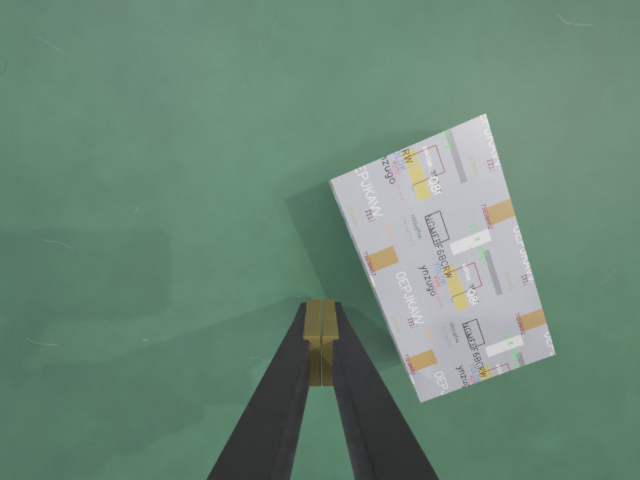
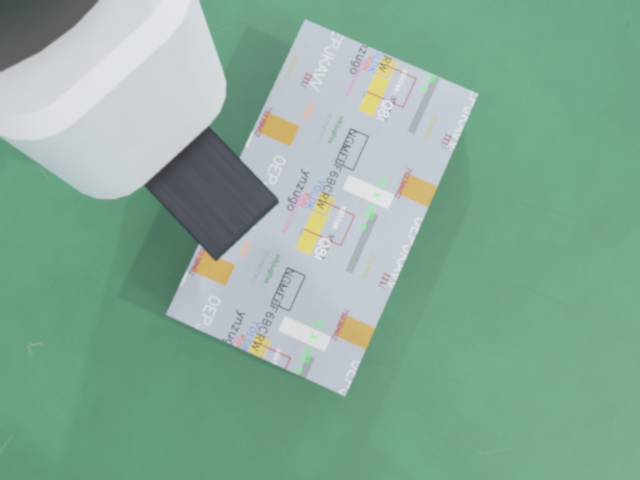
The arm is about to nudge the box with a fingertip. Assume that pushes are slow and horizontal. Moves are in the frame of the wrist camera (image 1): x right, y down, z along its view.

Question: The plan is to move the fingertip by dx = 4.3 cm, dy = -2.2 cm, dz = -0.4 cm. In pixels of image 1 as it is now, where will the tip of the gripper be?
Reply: (411, 275)

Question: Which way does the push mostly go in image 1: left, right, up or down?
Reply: right

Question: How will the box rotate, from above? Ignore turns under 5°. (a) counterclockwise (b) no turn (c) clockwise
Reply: b

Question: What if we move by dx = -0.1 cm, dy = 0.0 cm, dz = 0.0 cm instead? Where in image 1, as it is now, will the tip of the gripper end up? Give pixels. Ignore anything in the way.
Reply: (318, 319)

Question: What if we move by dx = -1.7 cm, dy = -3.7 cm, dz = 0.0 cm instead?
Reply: (285, 244)
